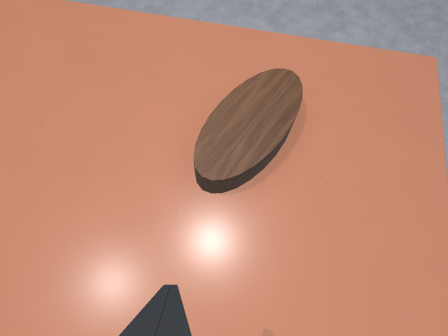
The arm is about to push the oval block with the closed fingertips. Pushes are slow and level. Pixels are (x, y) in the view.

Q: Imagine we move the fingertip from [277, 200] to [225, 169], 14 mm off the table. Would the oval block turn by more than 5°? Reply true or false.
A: true
